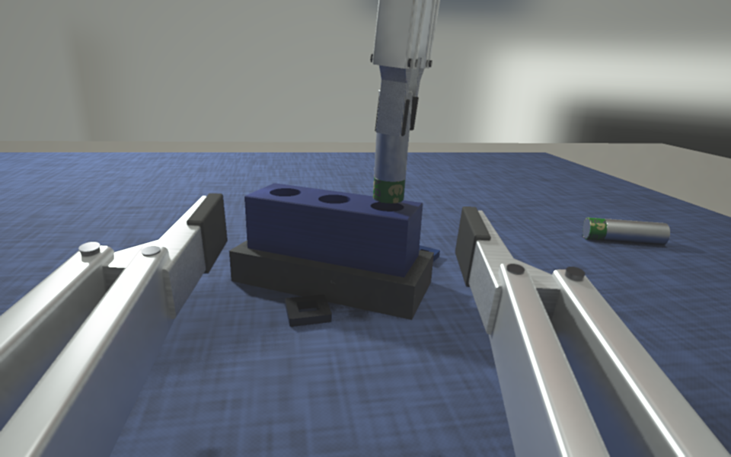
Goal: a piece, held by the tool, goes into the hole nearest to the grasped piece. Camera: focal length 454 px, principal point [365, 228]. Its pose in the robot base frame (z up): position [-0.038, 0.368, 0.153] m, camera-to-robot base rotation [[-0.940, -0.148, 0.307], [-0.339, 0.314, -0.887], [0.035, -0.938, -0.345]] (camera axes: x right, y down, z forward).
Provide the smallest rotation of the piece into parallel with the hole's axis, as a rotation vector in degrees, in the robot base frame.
[2, 1, 0]
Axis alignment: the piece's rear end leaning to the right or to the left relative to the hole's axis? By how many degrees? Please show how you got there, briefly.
Tip at [388, 198]
30 mm back along its center line: [391, 154]
If it were straight, that would be at [390, 154]
The difference has a component of 0.6 px to the right
At about 1.54 px/mm, that's 0.6 / 1.54 = 0.4 mm
Its rear end leans asin(0.4 / 30) = 1° that way, so its tip points to the left
Answer: 1° right
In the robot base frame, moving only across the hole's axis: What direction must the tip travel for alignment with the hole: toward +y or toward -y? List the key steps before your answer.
Move to the right ≈ -0.5 mm, along [-0.96, -0.28, 0.00]
Move further from the camera ≈ -5.4 mm, along [0.28, -0.96, 0.00]
y: -0.5 × -0.28 + -5.4 × -0.96 = 5.3 mm
Answer: +y
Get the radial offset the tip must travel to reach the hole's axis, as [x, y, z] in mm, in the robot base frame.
[-1.1, 5.3, 0.0]
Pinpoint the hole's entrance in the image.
[387, 206]
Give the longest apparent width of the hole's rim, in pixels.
34
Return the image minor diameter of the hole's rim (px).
10
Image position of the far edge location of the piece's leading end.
[388, 193]
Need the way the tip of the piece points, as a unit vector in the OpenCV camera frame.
[-0.05, 0.92, 0.38]
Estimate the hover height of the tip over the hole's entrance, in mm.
3.8
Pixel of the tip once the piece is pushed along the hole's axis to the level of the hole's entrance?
[388, 204]
